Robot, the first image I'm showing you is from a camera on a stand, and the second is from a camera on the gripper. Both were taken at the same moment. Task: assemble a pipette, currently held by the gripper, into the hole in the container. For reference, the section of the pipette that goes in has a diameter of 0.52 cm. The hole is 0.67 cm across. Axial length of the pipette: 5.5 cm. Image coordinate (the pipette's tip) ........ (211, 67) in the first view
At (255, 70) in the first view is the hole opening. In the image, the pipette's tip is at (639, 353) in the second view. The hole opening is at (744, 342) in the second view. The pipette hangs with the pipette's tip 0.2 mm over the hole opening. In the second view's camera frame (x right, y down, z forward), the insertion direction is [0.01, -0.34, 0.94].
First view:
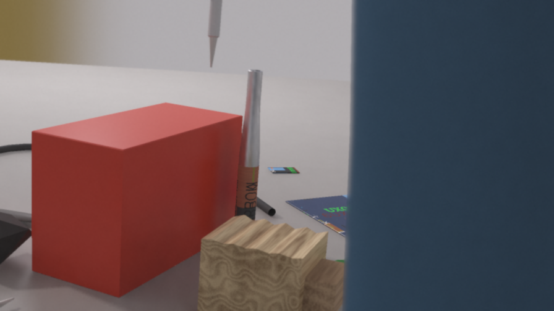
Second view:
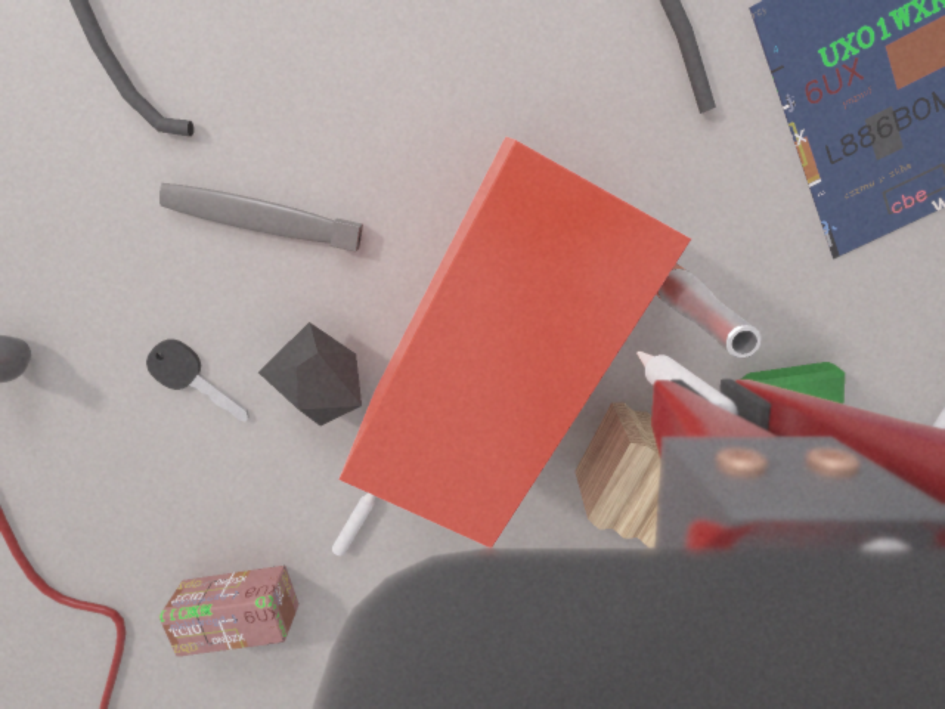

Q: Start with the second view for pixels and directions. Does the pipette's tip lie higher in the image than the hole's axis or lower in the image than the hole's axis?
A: lower
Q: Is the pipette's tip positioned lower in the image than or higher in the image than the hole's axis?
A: lower
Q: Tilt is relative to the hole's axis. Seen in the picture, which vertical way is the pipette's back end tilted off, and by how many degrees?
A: Up, 7.6°
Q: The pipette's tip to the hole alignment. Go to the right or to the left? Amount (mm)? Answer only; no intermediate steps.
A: 27.7 mm right
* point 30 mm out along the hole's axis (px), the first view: (259, 22)
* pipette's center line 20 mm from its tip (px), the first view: (213, 34)
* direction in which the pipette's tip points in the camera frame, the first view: [-0.09, 0.99, 0.11]
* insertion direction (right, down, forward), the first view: [-0.08, 0.97, 0.24]
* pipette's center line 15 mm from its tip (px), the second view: (655, 366)
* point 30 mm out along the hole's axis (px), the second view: (798, 386)
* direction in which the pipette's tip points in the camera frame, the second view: [0.00, -0.21, 0.98]
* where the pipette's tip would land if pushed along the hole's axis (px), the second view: (639, 353)
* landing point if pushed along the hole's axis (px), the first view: (211, 67)
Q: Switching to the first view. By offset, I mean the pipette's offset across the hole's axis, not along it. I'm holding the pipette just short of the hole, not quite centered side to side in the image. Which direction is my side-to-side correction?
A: Rightward.
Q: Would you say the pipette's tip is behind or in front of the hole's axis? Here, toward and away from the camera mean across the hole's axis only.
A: in front
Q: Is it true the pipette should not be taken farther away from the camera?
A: No
